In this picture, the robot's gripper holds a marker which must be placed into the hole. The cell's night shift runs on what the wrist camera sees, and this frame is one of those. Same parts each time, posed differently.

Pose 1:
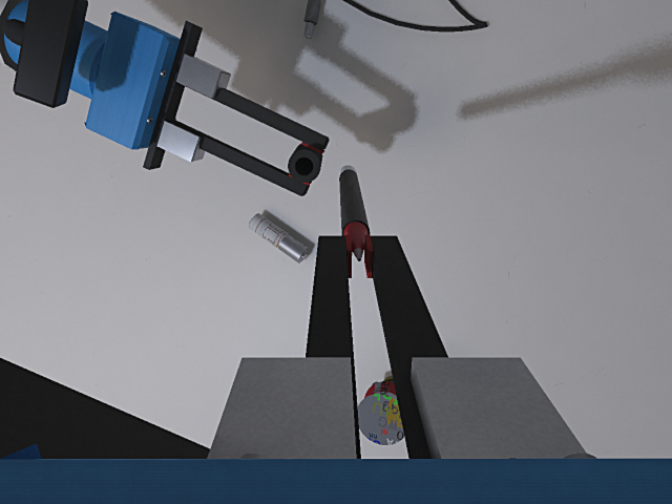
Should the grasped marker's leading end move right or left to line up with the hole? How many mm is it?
Left, 30.1 mm
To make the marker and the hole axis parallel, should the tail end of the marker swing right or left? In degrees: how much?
0 deg
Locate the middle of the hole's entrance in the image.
(304, 166)
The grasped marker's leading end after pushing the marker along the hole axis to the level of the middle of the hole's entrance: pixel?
(346, 166)
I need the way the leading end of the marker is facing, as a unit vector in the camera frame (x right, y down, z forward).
[0.00, -0.37, 0.93]

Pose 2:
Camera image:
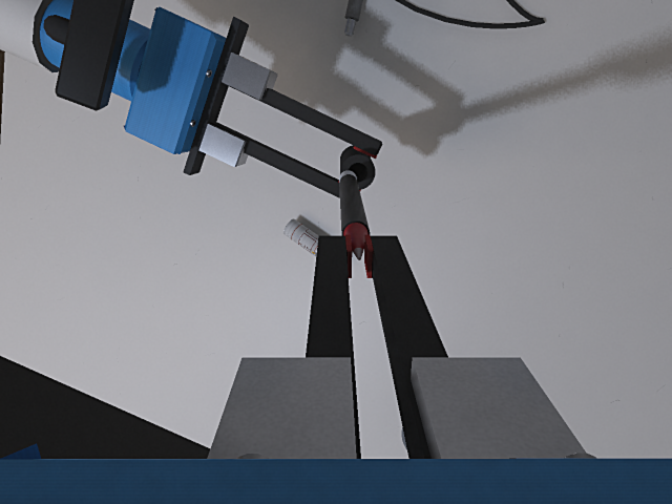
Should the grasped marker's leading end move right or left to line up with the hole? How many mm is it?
Right, 6.8 mm
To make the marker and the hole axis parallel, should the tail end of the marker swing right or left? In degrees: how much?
0 deg
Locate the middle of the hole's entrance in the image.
(357, 172)
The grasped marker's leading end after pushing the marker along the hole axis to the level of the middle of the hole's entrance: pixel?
(347, 176)
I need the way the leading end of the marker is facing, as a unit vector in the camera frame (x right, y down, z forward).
[0.00, -0.35, 0.94]
